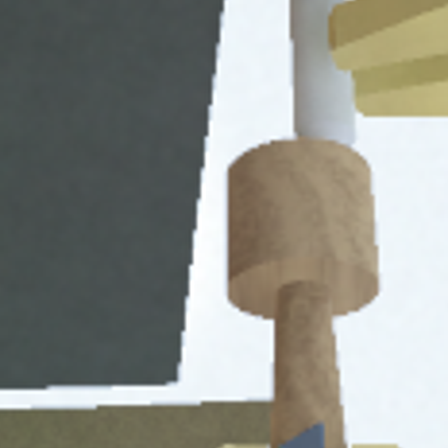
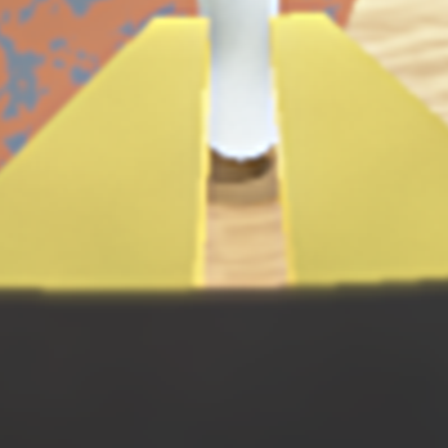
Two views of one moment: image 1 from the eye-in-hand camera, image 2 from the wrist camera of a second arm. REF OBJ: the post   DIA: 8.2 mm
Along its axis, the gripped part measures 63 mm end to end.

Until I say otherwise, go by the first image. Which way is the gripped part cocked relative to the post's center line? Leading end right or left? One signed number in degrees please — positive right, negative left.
0
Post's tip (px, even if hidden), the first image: (326, 149)
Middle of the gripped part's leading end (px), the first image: (298, 175)
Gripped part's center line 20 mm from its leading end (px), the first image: (304, 320)
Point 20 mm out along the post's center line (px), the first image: (333, 290)
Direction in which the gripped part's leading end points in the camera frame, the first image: [-0.01, -0.90, 0.44]
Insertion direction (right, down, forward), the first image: [-0.01, -0.90, 0.44]
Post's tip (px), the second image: (242, 148)
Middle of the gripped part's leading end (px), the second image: (232, 165)
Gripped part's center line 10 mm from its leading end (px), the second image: (234, 241)
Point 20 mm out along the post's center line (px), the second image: (245, 302)
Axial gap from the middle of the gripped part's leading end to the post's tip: 3.9 mm
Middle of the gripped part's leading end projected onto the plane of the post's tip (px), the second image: (231, 134)
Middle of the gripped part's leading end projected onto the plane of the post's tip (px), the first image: (297, 150)
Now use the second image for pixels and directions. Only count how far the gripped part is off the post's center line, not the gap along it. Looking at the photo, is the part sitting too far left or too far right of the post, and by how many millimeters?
Too far left, 1.1 mm
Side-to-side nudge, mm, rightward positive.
1.1 mm
